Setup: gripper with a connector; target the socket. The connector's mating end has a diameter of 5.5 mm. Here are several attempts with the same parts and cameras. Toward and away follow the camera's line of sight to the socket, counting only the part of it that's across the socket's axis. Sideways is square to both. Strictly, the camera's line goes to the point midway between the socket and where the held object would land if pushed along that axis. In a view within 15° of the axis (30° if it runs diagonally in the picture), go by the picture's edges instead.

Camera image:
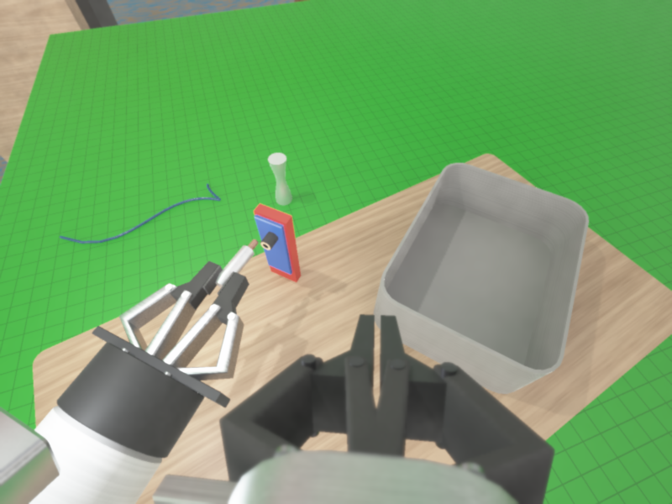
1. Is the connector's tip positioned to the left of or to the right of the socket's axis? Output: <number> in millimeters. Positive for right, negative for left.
-8.9
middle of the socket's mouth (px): [265, 246]
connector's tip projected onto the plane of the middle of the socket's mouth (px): [257, 239]
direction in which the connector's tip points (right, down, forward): [0.46, -0.71, 0.53]

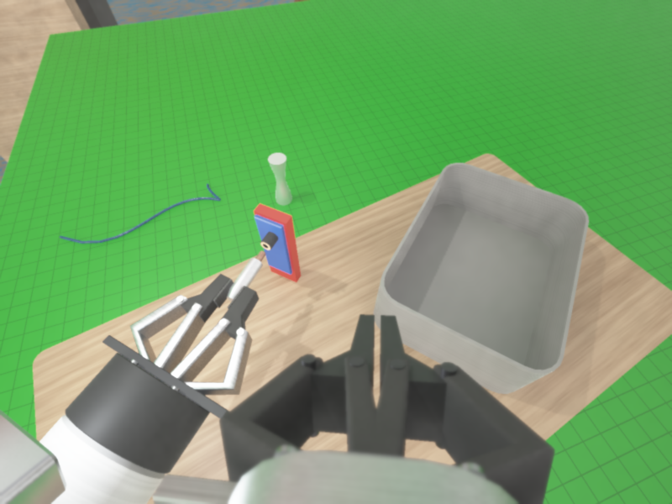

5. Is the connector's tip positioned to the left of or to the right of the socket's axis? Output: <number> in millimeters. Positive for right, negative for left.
1.7
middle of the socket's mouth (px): [265, 246]
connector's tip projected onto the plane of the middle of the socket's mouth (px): [267, 247]
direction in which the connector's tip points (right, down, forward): [0.41, -0.75, 0.53]

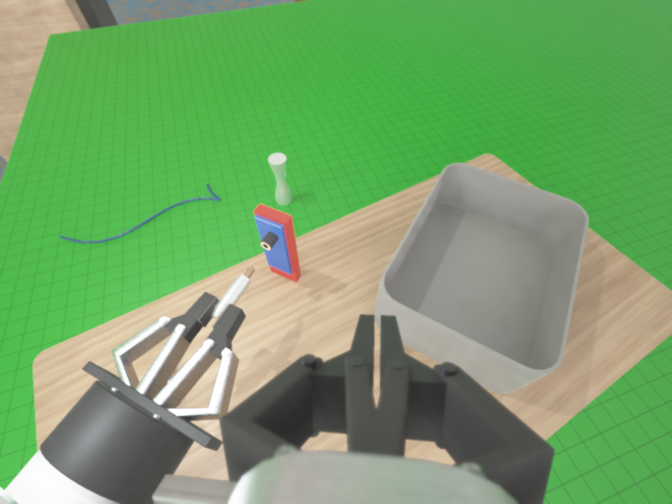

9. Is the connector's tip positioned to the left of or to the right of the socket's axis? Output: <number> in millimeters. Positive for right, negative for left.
2.3
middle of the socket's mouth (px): [265, 246]
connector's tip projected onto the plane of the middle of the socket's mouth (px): [267, 247]
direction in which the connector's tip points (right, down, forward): [0.44, -0.73, 0.52]

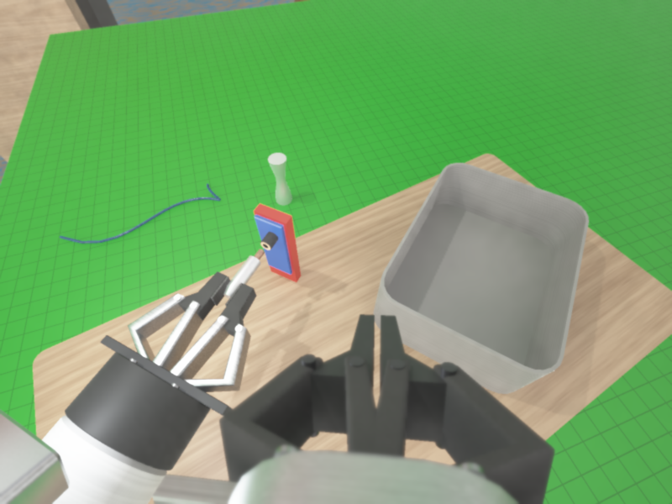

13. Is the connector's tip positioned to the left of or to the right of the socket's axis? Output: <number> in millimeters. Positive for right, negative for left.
0.0
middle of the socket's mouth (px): [265, 246]
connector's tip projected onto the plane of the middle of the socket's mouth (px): [265, 246]
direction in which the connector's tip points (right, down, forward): [0.44, -0.73, 0.52]

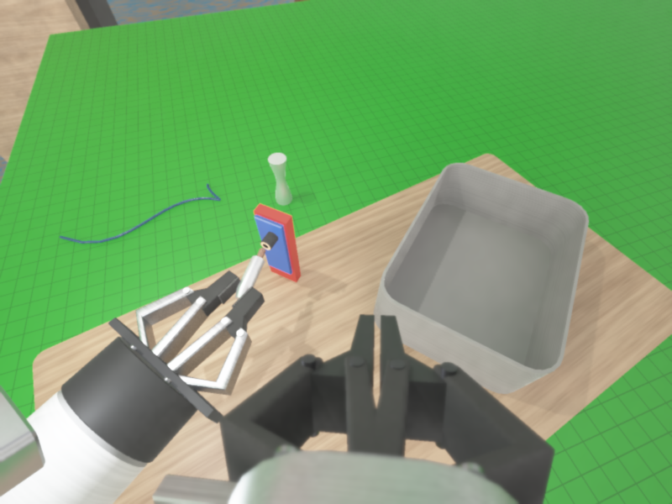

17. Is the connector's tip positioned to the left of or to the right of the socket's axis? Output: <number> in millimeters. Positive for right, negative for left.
0.0
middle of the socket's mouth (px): [265, 246]
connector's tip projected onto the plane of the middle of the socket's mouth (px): [265, 246]
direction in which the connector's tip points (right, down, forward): [0.26, -0.79, 0.55]

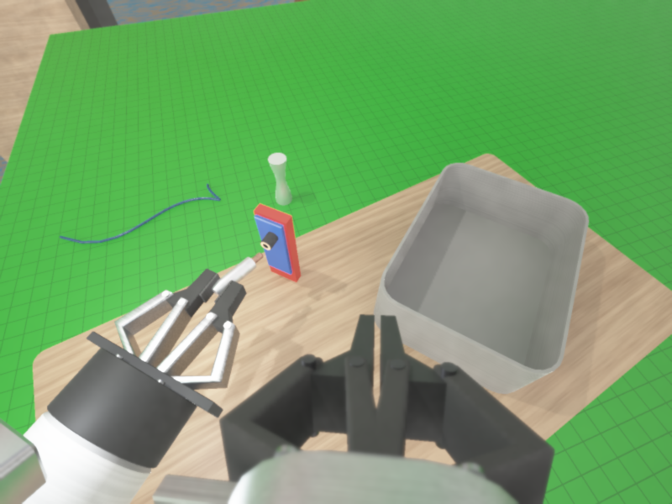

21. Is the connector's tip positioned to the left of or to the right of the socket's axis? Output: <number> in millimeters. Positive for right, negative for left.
1.5
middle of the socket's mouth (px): [265, 246]
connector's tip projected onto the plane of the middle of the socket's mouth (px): [267, 246]
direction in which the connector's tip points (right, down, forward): [0.63, -0.58, 0.51]

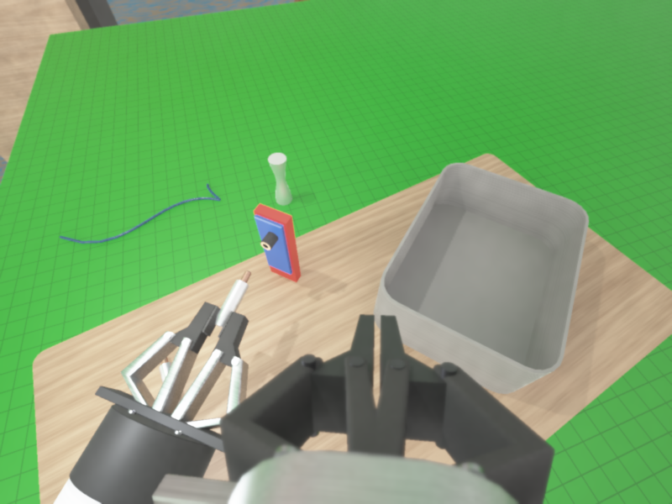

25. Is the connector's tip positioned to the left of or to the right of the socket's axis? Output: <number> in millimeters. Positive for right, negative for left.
1.4
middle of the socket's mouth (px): [265, 246]
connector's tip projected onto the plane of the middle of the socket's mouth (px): [266, 248]
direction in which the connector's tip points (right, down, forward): [0.33, -0.82, 0.47]

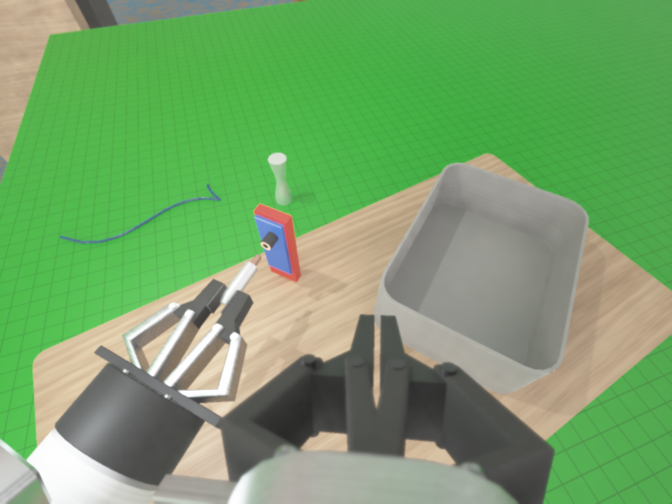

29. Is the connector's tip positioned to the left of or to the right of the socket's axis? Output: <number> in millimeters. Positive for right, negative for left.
0.6
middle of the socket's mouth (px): [265, 246]
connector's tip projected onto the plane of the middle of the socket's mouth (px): [267, 245]
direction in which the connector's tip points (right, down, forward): [0.44, -0.75, 0.50]
